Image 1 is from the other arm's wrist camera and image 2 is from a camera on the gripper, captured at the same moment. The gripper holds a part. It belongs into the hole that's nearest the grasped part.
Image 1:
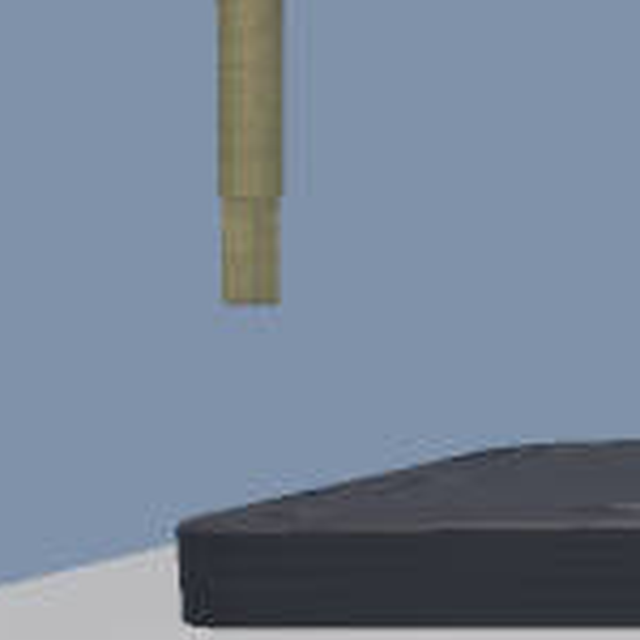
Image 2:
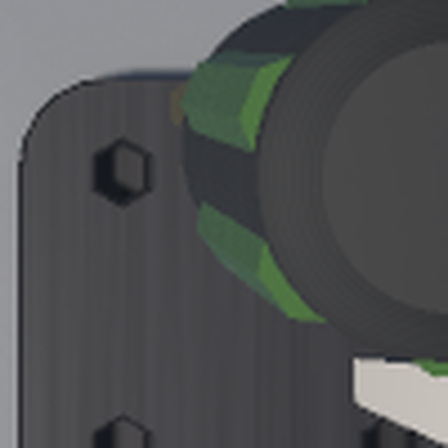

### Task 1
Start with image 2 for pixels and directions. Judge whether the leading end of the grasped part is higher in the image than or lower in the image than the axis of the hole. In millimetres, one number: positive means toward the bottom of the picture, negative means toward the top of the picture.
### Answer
-6.9
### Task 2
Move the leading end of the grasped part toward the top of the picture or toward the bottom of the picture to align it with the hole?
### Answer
Down
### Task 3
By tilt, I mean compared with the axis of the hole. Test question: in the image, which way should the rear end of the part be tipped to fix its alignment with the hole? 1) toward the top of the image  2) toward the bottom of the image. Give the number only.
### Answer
1
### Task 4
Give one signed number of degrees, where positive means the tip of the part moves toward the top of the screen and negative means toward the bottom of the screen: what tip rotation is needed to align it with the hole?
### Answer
-4
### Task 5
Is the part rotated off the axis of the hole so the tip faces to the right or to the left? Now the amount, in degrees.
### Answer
Left, 1 degree
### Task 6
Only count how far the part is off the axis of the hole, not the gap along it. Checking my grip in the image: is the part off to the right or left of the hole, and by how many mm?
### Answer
Right, 6.5 mm
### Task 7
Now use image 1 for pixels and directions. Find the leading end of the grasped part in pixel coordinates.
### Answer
(251, 303)
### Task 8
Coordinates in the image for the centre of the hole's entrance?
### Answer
(298, 513)
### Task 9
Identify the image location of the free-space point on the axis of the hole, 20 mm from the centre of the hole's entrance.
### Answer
(284, 294)
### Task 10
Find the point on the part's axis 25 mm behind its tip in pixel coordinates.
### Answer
(250, 30)
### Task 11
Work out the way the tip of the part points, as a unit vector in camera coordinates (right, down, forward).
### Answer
[0.00, 0.98, 0.21]
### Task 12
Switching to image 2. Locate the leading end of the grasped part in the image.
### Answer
(194, 106)
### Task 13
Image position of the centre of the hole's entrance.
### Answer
(122, 172)
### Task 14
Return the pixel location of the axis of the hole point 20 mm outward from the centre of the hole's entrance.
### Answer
(133, 172)
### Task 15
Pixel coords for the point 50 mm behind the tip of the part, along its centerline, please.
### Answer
(261, 124)
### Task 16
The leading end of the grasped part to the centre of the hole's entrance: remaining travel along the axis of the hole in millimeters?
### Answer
19.2 mm
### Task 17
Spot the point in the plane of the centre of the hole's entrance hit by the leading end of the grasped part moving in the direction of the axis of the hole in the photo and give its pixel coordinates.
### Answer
(179, 111)
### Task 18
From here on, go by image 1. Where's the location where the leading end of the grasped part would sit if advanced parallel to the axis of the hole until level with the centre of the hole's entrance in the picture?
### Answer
(265, 506)
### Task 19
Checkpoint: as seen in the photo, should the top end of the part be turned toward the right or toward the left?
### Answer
left
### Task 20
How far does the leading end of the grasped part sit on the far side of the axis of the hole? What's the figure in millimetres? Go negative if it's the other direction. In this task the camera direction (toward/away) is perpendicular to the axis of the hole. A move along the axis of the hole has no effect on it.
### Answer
9.0
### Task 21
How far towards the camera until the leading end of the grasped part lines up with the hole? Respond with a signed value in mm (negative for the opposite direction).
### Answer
9.0
